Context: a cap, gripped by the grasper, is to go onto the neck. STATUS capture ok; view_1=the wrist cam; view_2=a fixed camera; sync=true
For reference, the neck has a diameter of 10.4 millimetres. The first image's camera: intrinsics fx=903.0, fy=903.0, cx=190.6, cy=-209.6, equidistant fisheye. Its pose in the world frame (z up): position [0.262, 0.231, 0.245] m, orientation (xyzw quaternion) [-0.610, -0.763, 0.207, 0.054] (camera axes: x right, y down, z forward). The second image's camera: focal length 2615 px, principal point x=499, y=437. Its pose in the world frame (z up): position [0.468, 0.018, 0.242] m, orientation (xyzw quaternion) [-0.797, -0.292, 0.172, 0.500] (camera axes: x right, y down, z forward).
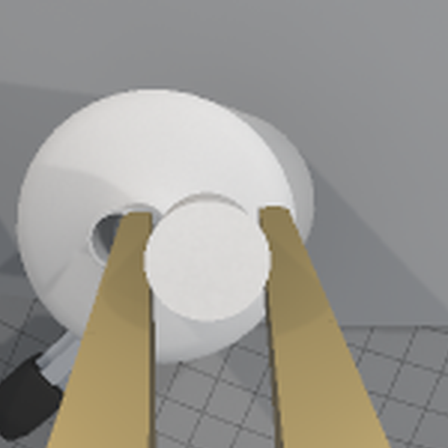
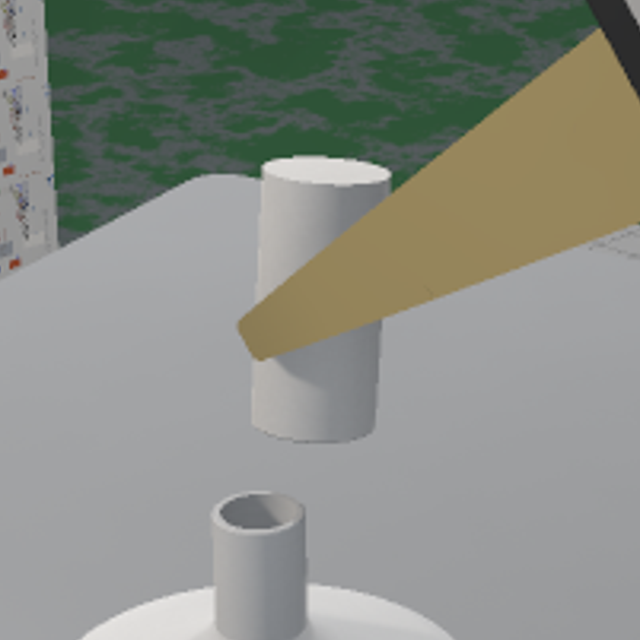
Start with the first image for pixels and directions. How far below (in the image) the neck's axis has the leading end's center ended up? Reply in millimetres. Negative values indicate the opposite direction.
-0.9
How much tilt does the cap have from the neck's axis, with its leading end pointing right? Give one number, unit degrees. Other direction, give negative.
-9
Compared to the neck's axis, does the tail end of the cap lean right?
Yes
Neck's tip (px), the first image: x=118, y=240
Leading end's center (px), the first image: x=206, y=240
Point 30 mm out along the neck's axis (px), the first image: x=57, y=261
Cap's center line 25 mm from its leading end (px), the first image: x=207, y=257
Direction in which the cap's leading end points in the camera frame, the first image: [0.01, 0.40, 0.92]
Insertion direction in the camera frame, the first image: [0.17, 0.38, 0.91]
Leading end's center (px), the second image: x=313, y=425
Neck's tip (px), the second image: x=258, y=511
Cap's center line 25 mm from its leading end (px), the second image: x=324, y=214
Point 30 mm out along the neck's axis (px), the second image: x=252, y=263
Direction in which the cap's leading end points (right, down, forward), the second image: [-0.07, 0.95, 0.30]
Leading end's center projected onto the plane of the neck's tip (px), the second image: x=313, y=458
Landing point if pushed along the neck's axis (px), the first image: x=211, y=237
